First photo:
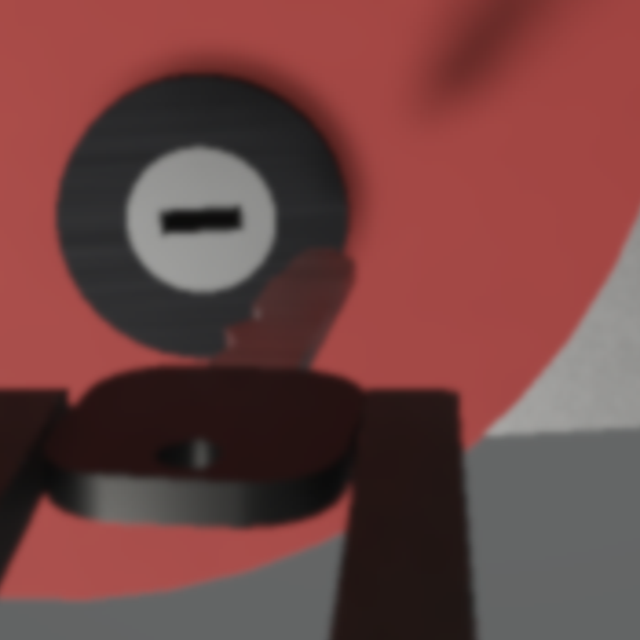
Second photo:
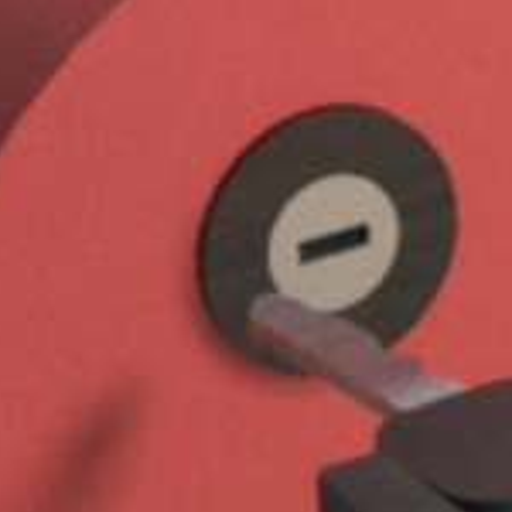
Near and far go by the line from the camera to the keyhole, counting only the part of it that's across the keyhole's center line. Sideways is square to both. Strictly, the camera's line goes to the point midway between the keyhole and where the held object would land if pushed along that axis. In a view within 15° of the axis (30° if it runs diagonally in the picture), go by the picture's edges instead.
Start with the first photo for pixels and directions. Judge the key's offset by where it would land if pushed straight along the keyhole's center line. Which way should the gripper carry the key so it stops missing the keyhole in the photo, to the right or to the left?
It should carry it to the left.
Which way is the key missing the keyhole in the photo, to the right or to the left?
It's missing it to the right.
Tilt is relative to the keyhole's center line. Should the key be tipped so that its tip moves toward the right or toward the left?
Its tip should move toward the left.
